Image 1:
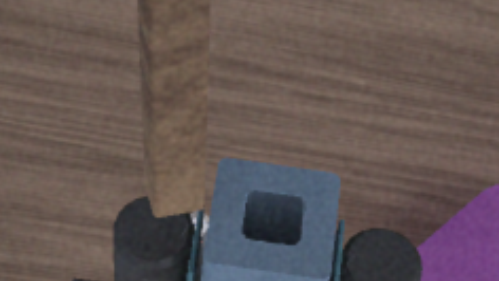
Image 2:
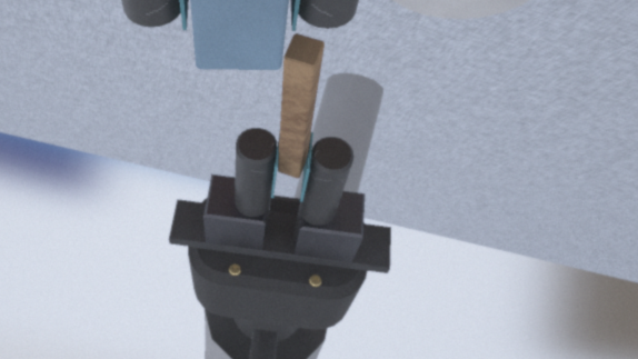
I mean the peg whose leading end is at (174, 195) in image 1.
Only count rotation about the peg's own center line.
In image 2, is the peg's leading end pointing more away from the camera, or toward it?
toward
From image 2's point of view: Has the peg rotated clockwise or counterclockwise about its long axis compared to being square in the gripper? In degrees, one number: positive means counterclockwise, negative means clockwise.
-13.7
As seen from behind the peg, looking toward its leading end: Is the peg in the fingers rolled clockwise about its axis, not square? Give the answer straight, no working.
no
